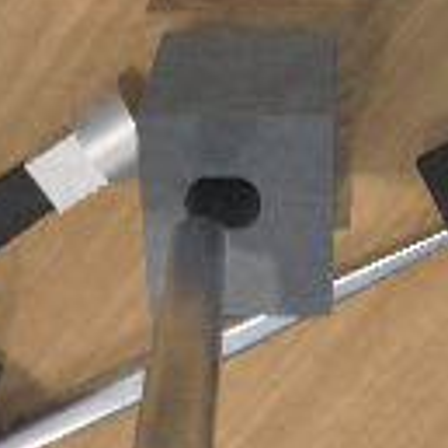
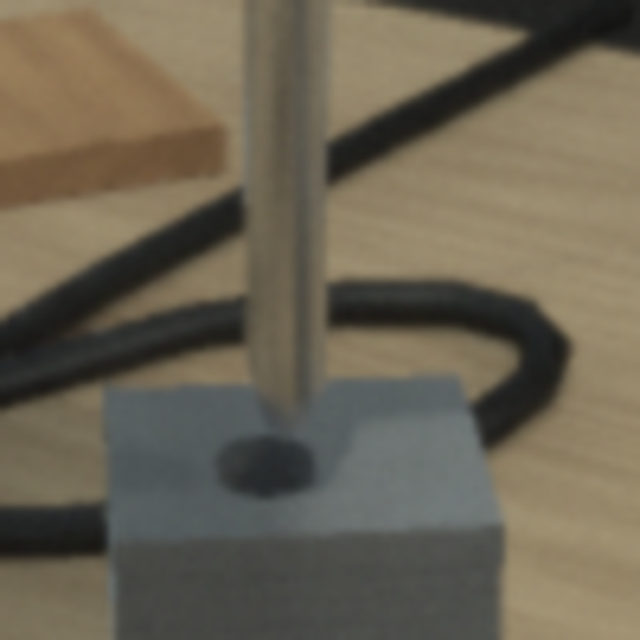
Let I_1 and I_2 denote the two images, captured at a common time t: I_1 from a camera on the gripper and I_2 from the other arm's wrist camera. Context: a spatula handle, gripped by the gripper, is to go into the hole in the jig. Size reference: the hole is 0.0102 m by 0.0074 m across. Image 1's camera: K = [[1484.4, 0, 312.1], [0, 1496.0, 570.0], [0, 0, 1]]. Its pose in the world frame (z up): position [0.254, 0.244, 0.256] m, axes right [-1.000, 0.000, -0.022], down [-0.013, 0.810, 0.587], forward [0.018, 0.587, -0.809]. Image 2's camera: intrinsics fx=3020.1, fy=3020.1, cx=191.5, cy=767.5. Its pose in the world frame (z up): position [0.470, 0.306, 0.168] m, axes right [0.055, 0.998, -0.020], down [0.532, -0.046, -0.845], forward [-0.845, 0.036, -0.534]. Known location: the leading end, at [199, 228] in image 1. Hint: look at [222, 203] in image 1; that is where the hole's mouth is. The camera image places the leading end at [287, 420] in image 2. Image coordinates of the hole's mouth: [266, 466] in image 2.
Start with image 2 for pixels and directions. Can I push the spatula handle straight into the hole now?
No. Tilt the spatula handle's tail end 2° closer to the camera, pivoting on its leading end. Move the spatula handle 2 mm left and 3 mm farther from the camera. Then guide it straight in.
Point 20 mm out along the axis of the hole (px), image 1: [211, 267]
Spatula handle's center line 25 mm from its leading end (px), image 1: [189, 314]
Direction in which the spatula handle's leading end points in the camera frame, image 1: [-0.02, -0.59, 0.81]
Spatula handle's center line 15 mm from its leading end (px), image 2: [286, 222]
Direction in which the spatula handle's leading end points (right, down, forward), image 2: [0.02, 0.86, 0.50]
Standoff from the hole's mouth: 5 mm
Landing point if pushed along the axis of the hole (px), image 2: [287, 482]
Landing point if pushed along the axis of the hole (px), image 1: [202, 212]

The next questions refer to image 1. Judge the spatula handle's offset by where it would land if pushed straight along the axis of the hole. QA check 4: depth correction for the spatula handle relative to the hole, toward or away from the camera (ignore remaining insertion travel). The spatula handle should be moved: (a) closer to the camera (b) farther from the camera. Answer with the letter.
a
